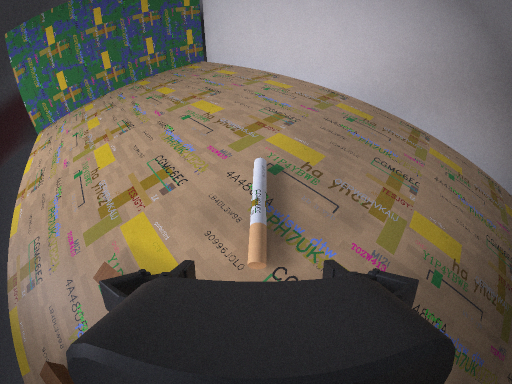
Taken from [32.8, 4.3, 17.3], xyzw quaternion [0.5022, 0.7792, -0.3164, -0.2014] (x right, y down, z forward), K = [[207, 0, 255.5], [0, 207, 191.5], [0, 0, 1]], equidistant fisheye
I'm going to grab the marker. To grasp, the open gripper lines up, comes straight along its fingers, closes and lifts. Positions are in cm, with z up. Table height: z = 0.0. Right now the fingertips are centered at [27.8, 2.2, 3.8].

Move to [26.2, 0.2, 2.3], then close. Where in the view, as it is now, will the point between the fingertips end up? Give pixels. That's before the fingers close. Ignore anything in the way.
[244, 252]

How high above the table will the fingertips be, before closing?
2.3 cm

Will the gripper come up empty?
Yes.
